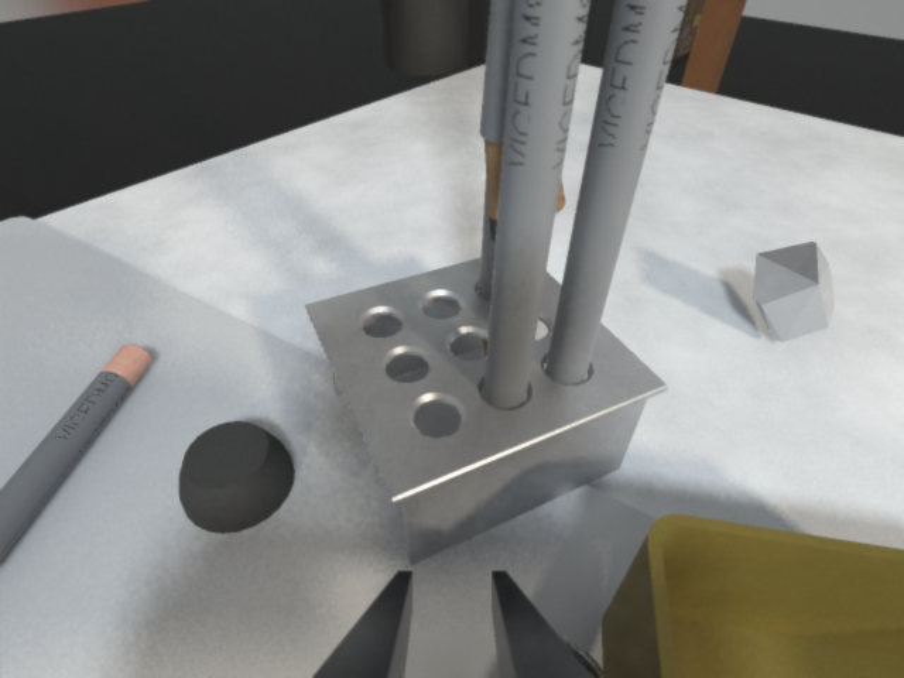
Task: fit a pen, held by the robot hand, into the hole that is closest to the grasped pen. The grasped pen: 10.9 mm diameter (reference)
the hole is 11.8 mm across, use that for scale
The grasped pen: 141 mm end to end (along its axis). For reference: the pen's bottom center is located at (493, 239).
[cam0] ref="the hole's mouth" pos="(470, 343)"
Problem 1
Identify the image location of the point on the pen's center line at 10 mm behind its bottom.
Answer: (498, 201)

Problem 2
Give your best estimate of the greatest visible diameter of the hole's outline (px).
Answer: 42

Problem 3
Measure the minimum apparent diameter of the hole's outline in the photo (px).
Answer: 28

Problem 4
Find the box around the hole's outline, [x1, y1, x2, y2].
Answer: [449, 329, 491, 357]

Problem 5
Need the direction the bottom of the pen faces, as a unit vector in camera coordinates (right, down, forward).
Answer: [-0.05, 0.72, 0.69]

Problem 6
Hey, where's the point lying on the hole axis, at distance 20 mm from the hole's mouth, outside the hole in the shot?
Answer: (473, 285)

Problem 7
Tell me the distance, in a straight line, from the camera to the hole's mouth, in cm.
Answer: 14.7 cm

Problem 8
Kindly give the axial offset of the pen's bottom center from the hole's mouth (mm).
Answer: 34

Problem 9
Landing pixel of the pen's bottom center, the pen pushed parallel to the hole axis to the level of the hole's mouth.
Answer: (485, 344)

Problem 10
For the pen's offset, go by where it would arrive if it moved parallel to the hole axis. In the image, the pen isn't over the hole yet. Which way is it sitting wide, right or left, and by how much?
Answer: Right, 4 mm

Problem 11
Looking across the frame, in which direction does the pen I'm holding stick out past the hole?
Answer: To the right.

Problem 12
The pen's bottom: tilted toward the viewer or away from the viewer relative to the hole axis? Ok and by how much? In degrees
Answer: 1.4° away
